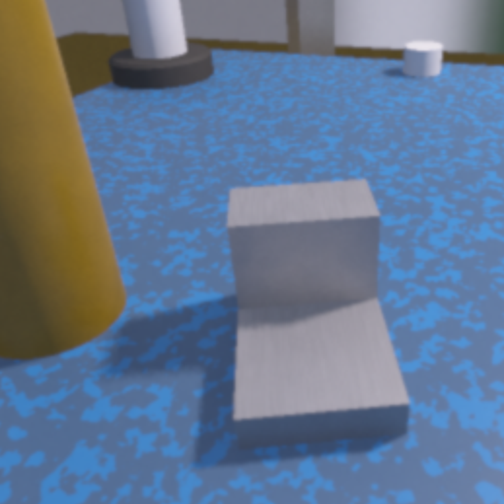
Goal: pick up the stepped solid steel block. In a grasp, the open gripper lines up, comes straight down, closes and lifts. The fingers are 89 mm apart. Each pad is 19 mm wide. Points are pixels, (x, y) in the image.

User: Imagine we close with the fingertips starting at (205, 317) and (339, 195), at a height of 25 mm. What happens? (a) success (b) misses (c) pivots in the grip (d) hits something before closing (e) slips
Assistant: c
